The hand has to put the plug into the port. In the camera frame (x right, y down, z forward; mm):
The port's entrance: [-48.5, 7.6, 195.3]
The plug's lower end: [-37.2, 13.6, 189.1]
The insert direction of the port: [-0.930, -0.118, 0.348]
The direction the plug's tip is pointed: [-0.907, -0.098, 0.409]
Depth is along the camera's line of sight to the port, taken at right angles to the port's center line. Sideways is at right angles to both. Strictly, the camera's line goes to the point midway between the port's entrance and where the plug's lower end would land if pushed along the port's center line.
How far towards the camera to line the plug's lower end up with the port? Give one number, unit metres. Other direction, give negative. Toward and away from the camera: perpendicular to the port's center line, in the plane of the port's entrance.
-0.0012
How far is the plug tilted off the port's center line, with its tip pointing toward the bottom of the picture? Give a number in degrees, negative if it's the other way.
1
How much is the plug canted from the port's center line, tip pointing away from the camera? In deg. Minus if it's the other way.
4
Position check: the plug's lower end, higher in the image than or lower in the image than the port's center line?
lower
